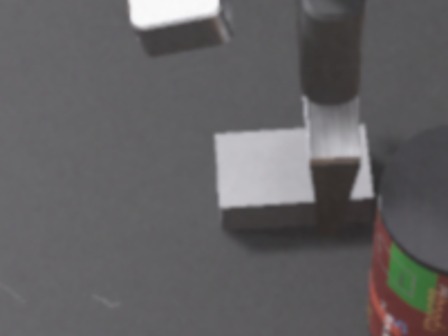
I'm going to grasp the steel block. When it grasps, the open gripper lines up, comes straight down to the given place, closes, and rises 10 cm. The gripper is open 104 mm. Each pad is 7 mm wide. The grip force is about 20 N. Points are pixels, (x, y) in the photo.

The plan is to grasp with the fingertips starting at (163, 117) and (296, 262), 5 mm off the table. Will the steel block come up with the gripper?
No
